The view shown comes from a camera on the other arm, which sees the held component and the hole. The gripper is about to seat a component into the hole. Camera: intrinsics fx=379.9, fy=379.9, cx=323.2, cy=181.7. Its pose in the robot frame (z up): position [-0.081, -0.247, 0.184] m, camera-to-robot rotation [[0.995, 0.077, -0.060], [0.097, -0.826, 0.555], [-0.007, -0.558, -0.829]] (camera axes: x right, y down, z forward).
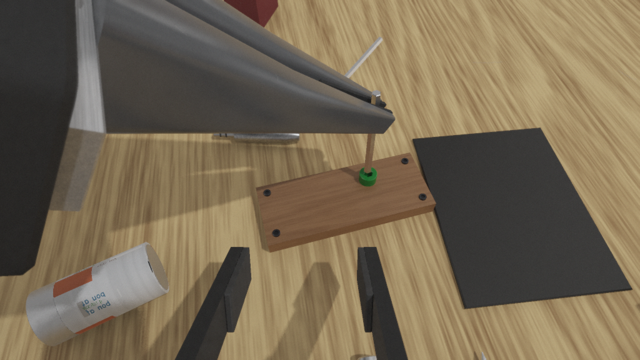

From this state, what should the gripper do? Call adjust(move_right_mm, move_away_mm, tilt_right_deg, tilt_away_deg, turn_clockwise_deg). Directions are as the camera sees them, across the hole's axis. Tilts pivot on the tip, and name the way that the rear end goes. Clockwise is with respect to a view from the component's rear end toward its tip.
adjust(0.7, 0.3, 1, -2, 7)
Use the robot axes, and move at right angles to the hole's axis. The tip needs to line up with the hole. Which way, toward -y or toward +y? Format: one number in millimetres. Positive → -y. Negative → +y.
-0.3
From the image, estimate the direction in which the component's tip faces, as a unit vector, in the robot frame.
[0.02, -0.05, -1.00]
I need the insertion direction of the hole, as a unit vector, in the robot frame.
[0.00, 0.00, -1.00]
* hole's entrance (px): x=368, y=173
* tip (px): x=367, y=170
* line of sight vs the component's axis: 39°
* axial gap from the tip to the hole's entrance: 2.6 mm
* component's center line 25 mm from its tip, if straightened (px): x=372, y=140
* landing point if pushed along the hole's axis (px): x=367, y=173
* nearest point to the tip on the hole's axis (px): x=368, y=170
